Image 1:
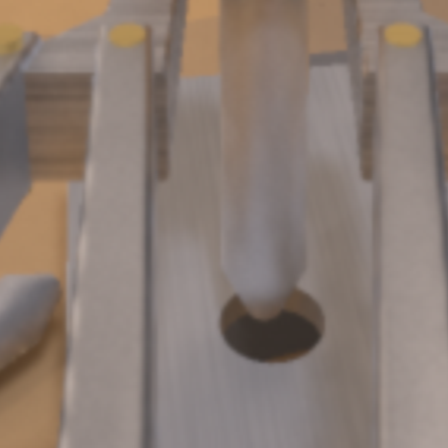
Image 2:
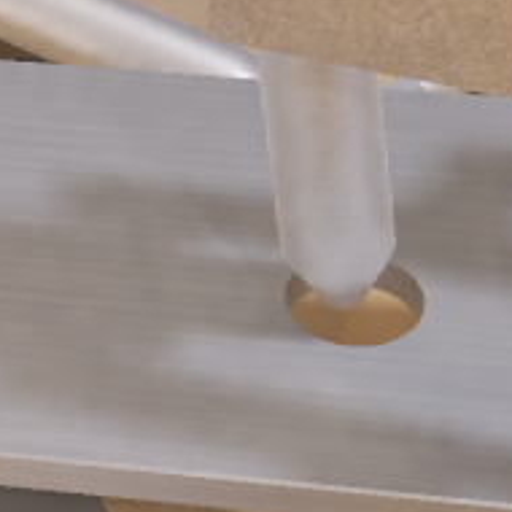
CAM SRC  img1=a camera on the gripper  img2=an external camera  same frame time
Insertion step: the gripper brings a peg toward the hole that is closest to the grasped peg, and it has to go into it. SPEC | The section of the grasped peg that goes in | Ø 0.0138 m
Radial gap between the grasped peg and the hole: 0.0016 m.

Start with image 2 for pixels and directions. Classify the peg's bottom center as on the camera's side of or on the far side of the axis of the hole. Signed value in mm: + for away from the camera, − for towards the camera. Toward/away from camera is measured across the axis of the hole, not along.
-1.1
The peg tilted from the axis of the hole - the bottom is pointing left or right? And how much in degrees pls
Right, 7.2°
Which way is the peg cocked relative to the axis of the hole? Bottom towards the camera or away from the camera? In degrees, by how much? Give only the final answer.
Towards, 1.2°
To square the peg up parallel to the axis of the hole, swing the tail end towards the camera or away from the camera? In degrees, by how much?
Towards, 1.2°
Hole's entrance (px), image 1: (272, 321)
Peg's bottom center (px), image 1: (264, 309)
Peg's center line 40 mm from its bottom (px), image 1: (264, 75)
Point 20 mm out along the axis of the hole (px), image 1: (272, 216)
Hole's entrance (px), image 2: (354, 299)
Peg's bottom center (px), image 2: (344, 295)
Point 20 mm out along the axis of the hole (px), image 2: (361, 174)
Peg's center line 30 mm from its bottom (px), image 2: (321, 100)
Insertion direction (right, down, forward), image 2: [0.08, 0.81, 0.58]
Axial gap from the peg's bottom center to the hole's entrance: 1.4 mm
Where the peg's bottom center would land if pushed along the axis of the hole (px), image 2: (343, 304)
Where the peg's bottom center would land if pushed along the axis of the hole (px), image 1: (264, 316)
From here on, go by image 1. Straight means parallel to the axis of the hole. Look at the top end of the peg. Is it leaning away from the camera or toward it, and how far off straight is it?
Away from the camera, 7.3 degrees
